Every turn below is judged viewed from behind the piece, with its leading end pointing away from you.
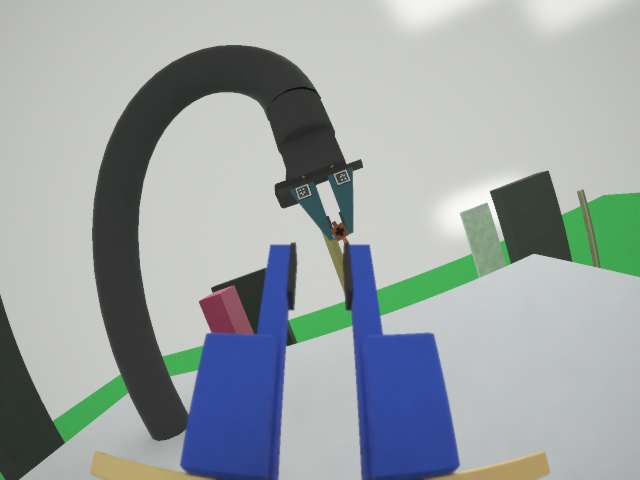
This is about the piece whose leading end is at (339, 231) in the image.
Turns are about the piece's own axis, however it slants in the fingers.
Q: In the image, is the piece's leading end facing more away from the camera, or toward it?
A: Toward
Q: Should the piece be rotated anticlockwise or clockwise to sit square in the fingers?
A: Anticlockwise
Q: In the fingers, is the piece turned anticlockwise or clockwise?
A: Clockwise
